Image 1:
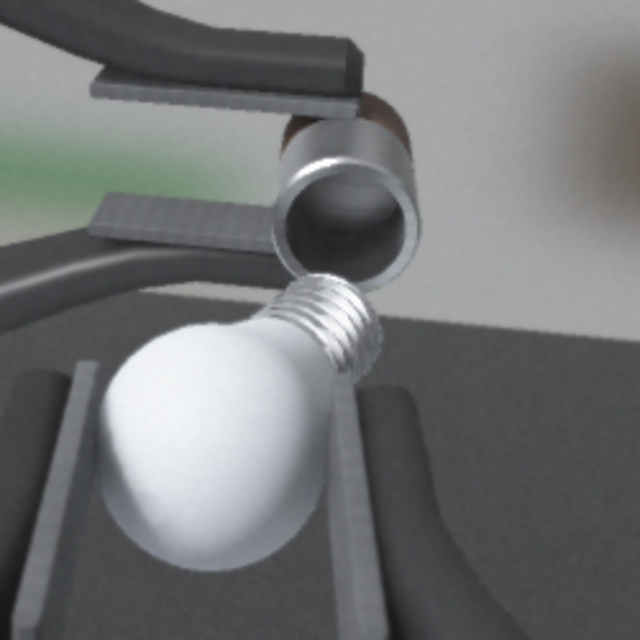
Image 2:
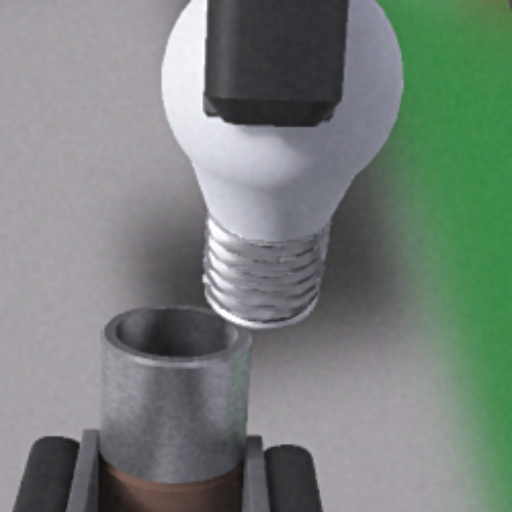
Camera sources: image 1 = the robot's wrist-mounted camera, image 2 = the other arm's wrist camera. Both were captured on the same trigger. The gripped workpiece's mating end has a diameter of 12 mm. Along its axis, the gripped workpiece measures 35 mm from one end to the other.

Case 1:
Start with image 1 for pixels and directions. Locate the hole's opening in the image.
[345, 229]
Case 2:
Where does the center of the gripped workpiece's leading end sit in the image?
[331, 324]
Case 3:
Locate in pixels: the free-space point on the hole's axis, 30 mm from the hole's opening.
[344, 384]
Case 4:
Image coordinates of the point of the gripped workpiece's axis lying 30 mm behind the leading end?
[181, 474]
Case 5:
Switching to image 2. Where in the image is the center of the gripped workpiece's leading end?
[261, 290]
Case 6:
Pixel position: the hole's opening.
[176, 331]
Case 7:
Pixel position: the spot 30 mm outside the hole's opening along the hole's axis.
[186, 39]
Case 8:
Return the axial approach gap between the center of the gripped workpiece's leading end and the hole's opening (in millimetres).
5.2 mm
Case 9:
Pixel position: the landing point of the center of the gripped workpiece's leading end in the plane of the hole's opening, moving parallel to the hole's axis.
[258, 337]
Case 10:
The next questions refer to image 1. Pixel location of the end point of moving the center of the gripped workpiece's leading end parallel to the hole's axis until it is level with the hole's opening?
[332, 300]
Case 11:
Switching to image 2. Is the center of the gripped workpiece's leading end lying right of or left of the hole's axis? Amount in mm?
right, 8.5 mm
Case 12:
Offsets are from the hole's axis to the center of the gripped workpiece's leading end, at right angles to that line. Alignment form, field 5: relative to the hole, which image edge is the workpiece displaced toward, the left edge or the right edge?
Right edge
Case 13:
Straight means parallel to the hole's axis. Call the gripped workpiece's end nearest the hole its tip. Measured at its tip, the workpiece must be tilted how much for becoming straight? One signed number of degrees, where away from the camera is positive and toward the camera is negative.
-24°
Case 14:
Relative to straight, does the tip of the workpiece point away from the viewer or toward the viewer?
away
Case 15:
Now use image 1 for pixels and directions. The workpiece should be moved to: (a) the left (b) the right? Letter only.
b
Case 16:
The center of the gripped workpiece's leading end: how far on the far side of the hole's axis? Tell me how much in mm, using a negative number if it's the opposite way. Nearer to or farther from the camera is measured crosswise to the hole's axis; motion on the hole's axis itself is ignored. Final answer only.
8.4
